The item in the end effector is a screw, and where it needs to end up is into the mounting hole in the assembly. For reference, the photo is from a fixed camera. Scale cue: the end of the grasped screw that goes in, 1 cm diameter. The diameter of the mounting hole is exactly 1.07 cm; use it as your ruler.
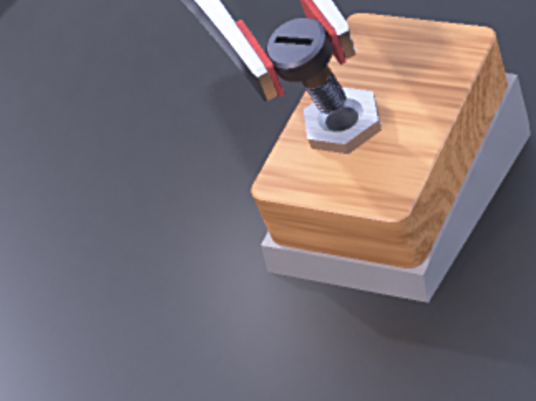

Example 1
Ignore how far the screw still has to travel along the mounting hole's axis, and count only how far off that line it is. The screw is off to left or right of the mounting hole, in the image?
Left
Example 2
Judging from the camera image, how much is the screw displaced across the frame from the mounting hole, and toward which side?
1 mm toward the left
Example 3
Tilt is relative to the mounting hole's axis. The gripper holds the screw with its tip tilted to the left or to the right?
The tip is tilted to the right.
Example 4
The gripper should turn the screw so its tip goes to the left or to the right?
So the tip goes to the left.
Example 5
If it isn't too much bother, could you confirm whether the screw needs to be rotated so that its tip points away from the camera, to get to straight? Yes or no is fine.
No
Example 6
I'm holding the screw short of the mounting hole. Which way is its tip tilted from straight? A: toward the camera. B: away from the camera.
B
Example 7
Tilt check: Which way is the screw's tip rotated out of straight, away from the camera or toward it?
The tip is rotated 3.4° away from the camera.
